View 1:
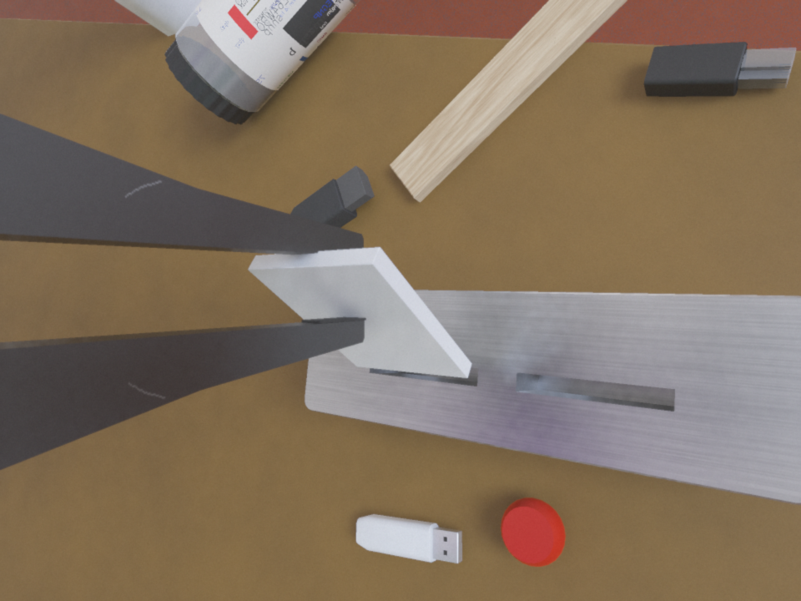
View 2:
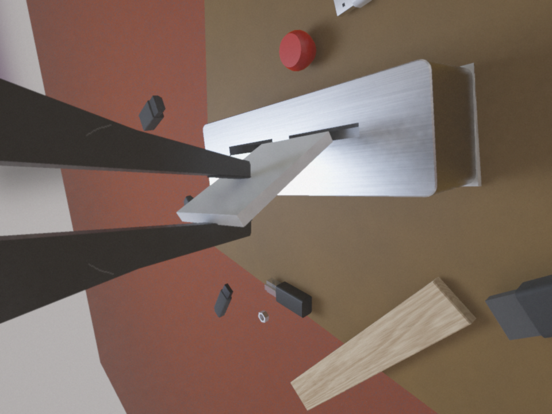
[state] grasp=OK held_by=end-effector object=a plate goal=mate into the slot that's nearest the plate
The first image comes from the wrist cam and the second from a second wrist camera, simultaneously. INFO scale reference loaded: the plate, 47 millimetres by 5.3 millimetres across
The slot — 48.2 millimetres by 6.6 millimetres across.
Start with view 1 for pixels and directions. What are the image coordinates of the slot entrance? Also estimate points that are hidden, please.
x=420, y=370
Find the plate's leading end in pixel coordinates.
x=410, y=365
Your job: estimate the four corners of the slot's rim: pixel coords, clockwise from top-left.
x=370, y=357, x=478, y=368, x=477, y=386, x=369, y=372
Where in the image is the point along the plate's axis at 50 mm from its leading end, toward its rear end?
x=333, y=285
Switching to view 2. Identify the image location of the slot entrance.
x=320, y=136
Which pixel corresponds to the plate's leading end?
x=294, y=142
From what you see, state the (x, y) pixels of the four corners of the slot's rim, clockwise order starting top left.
x=288, y=135, x=358, y=122, x=359, y=136, x=289, y=147
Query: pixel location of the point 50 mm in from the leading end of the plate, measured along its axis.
x=227, y=200
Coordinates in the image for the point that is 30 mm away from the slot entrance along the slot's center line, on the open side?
x=277, y=138
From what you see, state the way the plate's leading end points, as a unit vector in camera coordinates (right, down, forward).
[0.61, -0.59, 0.53]
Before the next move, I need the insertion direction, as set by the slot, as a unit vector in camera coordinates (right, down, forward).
[0.76, -0.16, 0.63]
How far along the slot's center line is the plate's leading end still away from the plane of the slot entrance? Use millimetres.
15.1 mm
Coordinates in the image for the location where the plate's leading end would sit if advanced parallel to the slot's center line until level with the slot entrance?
x=314, y=141
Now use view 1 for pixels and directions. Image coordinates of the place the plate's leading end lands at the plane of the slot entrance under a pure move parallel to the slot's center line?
x=430, y=366
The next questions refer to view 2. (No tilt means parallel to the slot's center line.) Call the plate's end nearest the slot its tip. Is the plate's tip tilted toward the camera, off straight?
No.
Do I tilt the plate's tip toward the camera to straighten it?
Yes.
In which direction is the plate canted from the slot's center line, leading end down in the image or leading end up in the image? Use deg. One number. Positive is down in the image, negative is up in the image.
-26
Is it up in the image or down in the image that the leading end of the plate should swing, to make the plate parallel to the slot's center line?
Down
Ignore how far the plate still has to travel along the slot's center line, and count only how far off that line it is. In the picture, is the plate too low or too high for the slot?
It's too low in the picture.
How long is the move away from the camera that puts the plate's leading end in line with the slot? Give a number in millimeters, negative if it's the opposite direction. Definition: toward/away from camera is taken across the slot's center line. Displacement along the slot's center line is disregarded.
-4.3
